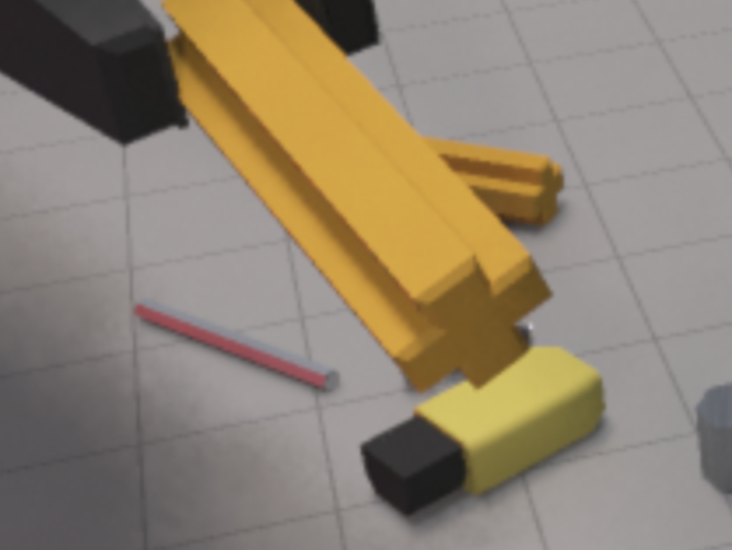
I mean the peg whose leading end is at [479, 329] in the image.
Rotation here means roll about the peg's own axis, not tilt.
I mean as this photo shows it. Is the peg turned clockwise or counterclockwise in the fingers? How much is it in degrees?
17° counterclockwise
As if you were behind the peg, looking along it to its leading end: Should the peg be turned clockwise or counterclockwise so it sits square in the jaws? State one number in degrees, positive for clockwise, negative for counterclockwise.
-17
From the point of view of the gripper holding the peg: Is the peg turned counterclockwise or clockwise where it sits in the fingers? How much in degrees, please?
17° clockwise
